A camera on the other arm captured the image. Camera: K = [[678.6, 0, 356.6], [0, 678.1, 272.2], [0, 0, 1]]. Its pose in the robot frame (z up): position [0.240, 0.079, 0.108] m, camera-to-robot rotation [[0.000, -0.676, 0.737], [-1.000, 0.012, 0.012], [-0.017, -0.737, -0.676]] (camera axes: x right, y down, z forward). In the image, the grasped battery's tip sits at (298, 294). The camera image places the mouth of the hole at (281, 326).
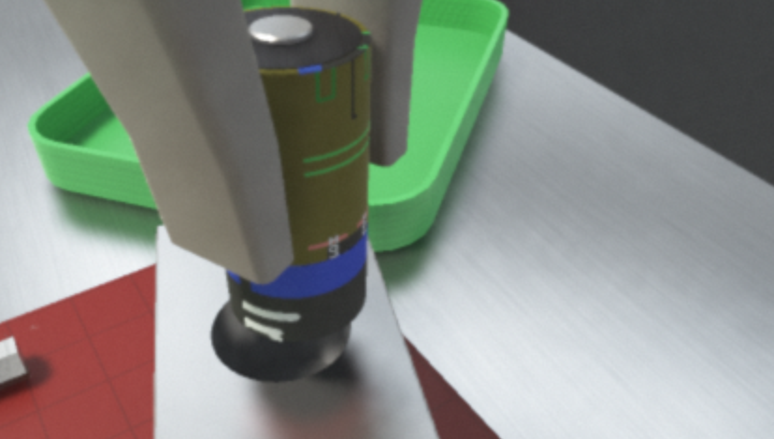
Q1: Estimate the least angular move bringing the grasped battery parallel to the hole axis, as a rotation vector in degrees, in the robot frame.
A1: [-1, -3, 0]

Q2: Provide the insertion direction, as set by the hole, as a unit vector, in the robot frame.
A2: [0.00, 0.00, -1.00]

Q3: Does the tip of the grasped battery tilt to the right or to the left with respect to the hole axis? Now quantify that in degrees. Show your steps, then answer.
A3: Tip at (298, 294)
50 mm back along its center line: (281, 35)
If it were straight, that would be at (272, 41)
The difference has a component of 10.1 px to the right
At about 7.03 px/mm, that's 10.1 / 7.03 = 1.4 mm
Its tail end leans asin(1.4 / 50) = 2° that way, so its tip points to the left
Final answer: Left, 2 degrees

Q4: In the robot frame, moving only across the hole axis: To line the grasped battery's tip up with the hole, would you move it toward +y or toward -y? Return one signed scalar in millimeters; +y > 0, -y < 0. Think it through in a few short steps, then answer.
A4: Move to the right ≈ -4.2 mm, along [0.16, -0.99, 0.00]
Move further from the camera ≈ 3.2 mm, along [0.99, 0.16, 0.00]
y: -4.2 × -0.99 + 3.2 × 0.16 = 4.7 mm
Final answer: 4.7

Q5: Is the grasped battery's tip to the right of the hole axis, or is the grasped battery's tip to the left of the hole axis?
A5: Right

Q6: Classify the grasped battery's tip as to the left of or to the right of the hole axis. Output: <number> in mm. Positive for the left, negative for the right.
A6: -4.2

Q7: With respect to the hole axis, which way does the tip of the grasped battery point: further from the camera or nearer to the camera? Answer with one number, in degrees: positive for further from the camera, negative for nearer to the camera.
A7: -2

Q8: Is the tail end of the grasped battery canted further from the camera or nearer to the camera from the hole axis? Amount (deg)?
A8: Further, 2 degrees

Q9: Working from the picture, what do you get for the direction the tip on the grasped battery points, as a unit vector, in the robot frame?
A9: [-0.05, 0.02, -1.00]

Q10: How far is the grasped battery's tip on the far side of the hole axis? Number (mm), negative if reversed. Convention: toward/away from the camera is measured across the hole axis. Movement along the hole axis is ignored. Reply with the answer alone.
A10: -3.2

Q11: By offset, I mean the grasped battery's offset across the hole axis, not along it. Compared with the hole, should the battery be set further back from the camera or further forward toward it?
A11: Further back
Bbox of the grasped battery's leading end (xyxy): [230, 252, 366, 343]
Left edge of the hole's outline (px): (210, 335)
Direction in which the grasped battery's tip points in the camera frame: [-0.01, 0.77, 0.64]
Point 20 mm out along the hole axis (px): (271, 253)
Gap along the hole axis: 11.8 mm
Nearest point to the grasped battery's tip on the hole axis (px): (275, 285)
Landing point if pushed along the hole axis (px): (302, 335)
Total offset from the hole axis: 5.3 mm
